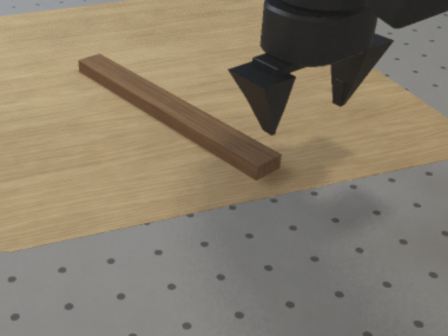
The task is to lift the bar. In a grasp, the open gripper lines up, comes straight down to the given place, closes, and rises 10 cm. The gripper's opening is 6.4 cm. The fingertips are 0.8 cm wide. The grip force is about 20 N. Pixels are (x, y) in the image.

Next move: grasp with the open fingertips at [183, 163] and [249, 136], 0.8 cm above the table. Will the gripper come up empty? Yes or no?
No
